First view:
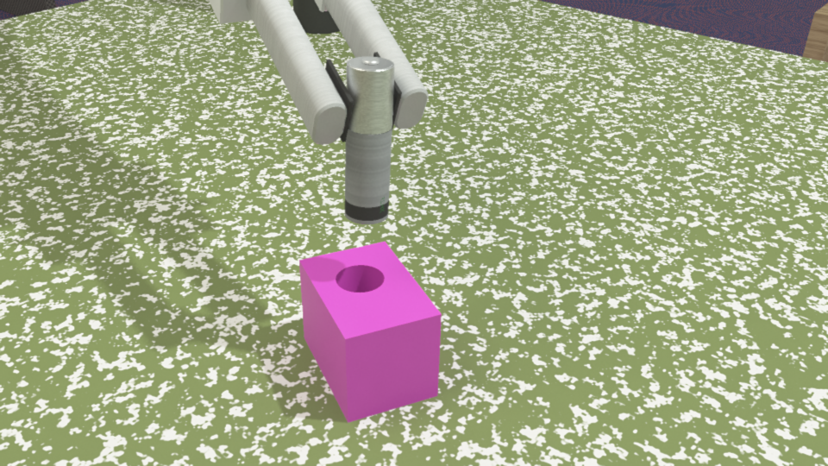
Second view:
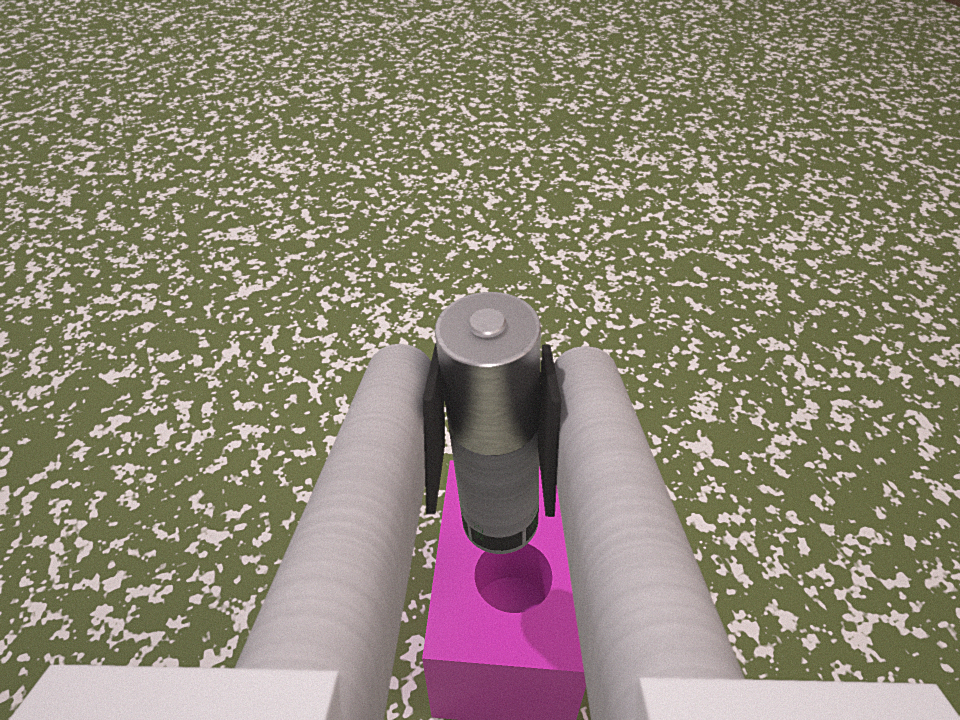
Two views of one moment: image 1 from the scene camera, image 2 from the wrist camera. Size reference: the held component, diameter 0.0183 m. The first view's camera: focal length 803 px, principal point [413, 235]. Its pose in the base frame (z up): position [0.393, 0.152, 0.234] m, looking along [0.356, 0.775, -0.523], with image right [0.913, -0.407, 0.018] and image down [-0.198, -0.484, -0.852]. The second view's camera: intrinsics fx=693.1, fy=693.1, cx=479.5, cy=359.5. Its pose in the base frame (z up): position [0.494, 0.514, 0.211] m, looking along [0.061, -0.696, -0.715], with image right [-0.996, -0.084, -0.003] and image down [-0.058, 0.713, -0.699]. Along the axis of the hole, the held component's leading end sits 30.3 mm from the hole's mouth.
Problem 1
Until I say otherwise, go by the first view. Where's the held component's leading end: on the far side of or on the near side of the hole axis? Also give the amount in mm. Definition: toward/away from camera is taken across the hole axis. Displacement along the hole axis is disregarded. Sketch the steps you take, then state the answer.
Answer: The first view: tip at [366, 214], hole at [360, 278]
The second view: tip at [500, 519], hole at [513, 575]
Let g be the gap along the axis, d the offset away from the first view's camera, and s the offset to the right in the first view
s ≈ 3.2 mm
In the first view it looks 26.5 mm out along the axis: 0.82 g + 0.57 d = 26.5
In the second view it looks 12.5 mm out along the axis: 0.46 g - 0.84 d + 0.3 s = 12.5
Solving: g = 30.3 mm, d = 2.9 mm
Answer: Far side, 2.9 mm
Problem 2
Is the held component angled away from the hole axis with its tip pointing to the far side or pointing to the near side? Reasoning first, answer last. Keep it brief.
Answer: If it were straight, the held component would be seen about 60° from end-on
It's seen about 63° from end-on
Its top leans 63 - 60 = 3° to the far side, so its tip points to the near side
Answer: Near side
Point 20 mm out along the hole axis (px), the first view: [359, 239]
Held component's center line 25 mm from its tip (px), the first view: [368, 159]
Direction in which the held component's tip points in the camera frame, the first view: [-0.05, 0.87, 0.48]
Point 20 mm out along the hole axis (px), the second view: [515, 537]
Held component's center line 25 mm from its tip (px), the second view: [496, 459]
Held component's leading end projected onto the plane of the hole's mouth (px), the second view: [498, 579]
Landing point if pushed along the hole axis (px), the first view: [367, 274]
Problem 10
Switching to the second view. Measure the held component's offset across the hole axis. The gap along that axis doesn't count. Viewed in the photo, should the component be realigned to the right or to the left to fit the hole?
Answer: Right
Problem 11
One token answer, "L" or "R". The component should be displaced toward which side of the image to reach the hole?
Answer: R
